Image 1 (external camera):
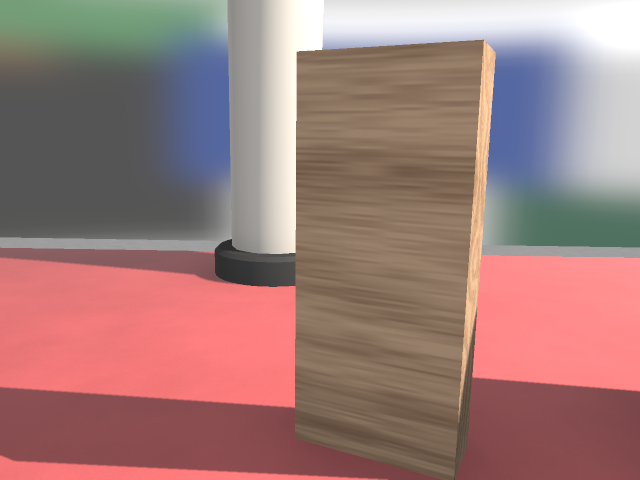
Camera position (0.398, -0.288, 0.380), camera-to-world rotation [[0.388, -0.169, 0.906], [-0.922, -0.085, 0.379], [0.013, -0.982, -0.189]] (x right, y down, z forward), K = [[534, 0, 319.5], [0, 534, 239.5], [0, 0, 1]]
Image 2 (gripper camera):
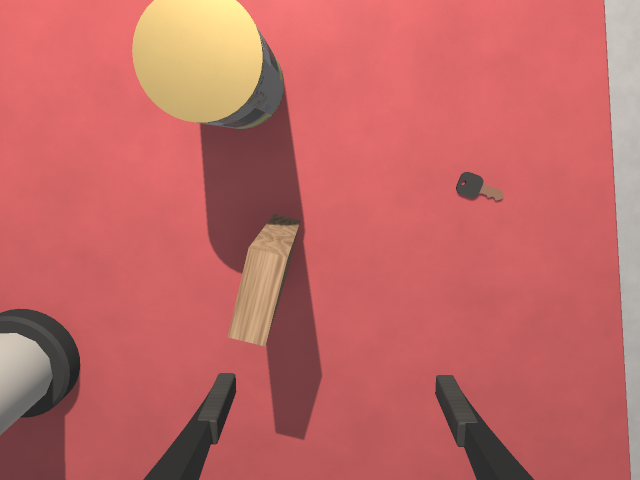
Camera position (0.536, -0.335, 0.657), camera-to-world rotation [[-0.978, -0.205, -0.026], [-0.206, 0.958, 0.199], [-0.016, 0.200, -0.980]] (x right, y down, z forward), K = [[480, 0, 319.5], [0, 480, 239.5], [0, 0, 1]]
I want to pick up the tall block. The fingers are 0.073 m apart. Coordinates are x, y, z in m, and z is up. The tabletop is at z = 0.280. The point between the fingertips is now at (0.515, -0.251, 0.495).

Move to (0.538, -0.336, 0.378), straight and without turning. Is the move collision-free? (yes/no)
yes

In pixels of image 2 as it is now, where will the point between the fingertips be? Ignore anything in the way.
(323, 139)

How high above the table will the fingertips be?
0.098 m

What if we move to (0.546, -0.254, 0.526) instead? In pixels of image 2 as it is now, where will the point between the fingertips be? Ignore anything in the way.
(236, 404)

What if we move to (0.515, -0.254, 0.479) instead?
(336, 356)
